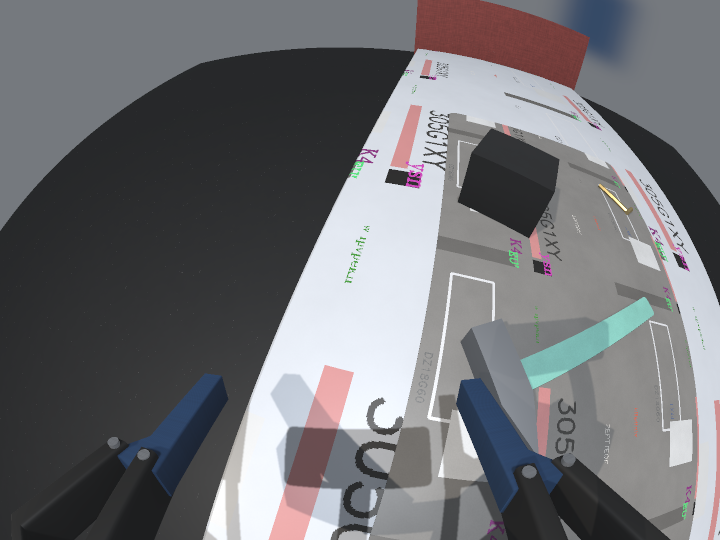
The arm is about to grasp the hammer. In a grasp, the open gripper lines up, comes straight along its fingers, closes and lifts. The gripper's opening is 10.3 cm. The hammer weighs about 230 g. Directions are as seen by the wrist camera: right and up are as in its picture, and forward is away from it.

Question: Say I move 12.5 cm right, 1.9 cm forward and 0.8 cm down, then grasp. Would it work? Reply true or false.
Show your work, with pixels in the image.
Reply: Open fingertips: (484, 388) and (613, 362)
Their height above the table: 1.4 cm
Way in: clear.
The fingers overlap it by 1.8 cm from their tips.
Width at the pads: 3.8 cm
Once gripped, the pads press on it about 10° from head-on.
Weight: about 230 g
Center of mass: (515, 375)
The pads can hold that.
Answer: true
